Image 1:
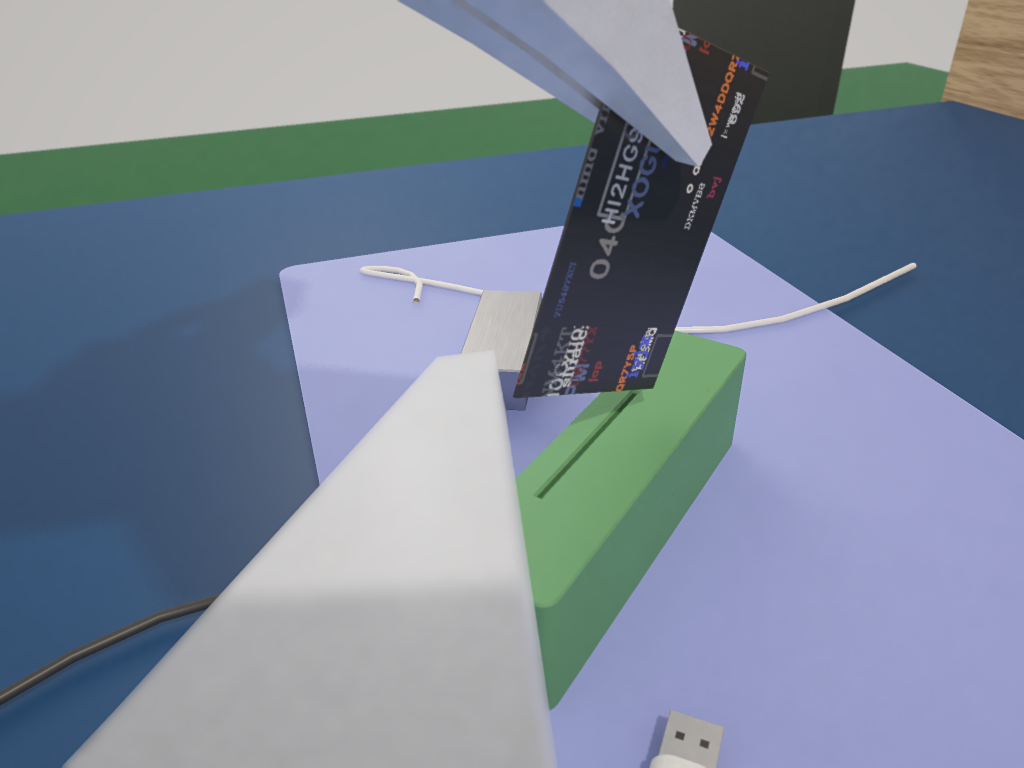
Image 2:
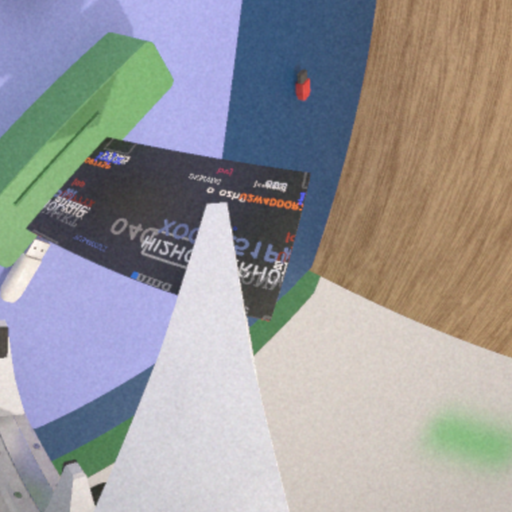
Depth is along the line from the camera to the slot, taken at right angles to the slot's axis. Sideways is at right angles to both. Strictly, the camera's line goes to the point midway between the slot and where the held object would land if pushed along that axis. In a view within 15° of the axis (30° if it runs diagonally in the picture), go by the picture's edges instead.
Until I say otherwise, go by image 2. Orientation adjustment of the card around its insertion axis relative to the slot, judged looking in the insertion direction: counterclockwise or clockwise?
counterclockwise
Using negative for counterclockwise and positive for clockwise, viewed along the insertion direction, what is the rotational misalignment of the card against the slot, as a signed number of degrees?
+17°
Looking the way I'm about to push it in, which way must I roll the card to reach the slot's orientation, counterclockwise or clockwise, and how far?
Counterclockwise, 17°.
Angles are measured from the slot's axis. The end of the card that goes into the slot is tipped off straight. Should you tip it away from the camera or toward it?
away
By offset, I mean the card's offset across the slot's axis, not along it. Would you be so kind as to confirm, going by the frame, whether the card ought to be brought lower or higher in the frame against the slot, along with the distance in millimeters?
Higher, 2 mm
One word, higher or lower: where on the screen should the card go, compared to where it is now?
higher
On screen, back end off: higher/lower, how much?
Higher, 20°
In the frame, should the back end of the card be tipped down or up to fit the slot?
down
